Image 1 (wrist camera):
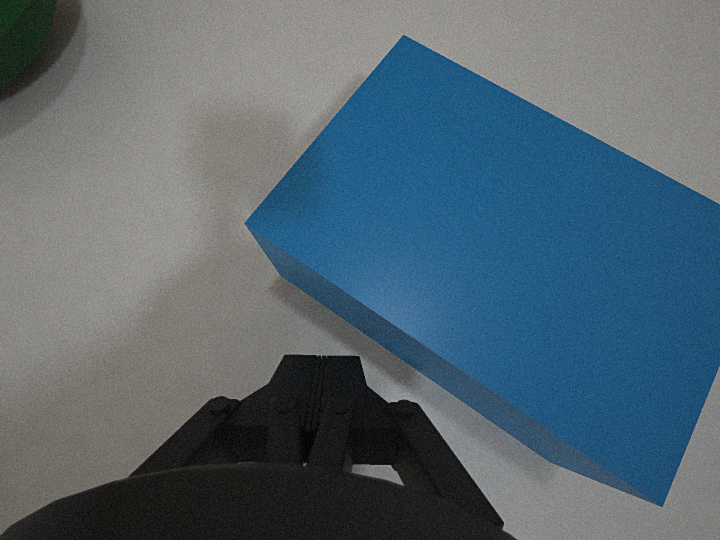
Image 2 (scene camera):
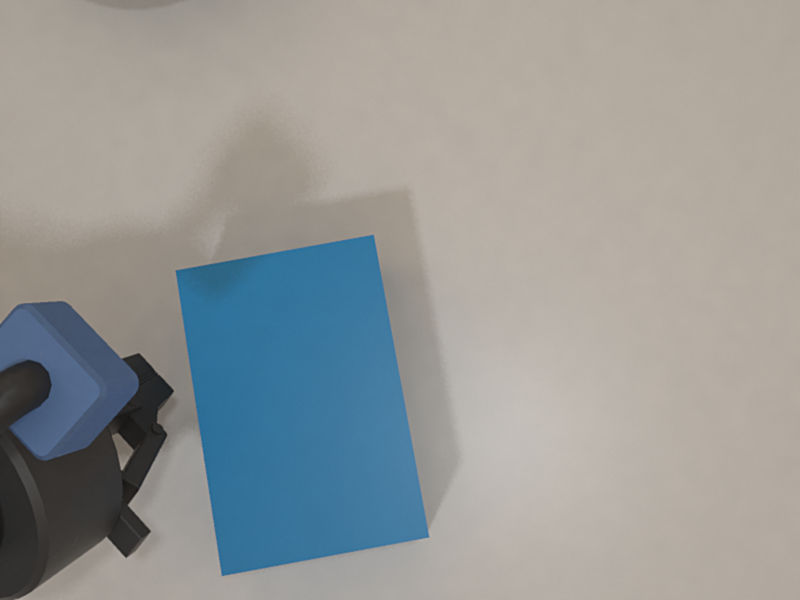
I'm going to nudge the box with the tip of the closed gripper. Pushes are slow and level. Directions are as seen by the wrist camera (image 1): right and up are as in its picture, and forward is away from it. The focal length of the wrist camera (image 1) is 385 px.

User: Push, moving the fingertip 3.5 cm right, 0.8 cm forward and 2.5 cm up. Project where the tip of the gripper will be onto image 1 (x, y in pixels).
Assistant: (436, 285)

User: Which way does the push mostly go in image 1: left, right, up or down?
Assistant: right

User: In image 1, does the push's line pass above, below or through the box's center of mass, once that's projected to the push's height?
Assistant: Through it

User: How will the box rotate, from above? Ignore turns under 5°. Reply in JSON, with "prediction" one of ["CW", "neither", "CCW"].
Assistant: {"prediction": "neither"}

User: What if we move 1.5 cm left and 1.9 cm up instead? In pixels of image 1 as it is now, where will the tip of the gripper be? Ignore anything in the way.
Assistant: (269, 306)

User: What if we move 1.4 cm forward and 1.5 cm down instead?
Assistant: (326, 407)
